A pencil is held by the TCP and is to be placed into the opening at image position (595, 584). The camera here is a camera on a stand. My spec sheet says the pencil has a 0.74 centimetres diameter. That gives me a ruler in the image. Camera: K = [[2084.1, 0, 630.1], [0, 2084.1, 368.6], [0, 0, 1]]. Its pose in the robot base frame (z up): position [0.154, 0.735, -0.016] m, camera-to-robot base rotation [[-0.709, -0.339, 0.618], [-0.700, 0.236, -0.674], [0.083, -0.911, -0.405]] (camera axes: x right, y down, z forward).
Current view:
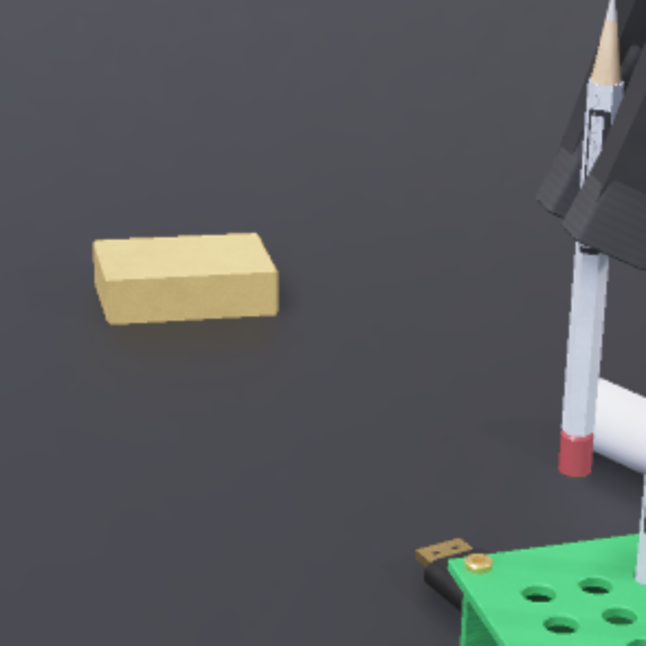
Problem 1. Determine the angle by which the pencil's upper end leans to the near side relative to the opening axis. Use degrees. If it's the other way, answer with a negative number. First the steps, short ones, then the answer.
If it were straight, the pencil would be seen about 63° from end-on
It's seen about 63° from end-on
Its upper end leans 63 - 63 = 0°
Answer: 0
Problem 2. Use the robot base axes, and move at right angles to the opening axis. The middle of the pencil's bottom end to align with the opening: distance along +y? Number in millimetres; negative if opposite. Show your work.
Move right ≈ 7.0 mm, along [-0.73, -0.69, 0.00]
Move to the far side ≈ -1.3 mm, along [0.69, -0.73, 0.00]
y: 7.0 × -0.69 + -1.3 × -0.73 = -3.9 mm
Answer: -3.9
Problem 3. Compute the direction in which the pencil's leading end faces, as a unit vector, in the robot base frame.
[0.00, 0.00, -1.00]
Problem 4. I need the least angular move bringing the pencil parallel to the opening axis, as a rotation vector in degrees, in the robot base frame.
[0, 0, 0]
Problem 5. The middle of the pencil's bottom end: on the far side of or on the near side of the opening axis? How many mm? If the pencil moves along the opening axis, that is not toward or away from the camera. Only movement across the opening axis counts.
1.3 mm to the far side
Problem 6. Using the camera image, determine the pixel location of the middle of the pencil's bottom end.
[574, 473]
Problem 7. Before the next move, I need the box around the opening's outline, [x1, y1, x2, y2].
[578, 575, 613, 593]
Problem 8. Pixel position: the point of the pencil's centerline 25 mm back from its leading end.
[582, 372]
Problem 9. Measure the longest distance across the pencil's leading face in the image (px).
24
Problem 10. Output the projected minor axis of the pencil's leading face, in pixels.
11
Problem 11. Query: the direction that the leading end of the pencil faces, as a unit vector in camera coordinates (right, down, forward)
[-0.08, 0.91, 0.40]
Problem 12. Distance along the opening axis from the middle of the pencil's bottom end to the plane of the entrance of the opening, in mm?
27.5 mm
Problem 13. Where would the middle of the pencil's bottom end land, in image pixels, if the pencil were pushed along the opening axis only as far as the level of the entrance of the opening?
[565, 579]
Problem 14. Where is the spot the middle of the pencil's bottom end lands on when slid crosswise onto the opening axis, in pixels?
[605, 478]
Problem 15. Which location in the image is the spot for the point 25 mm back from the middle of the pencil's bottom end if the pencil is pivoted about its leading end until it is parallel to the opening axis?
[582, 372]
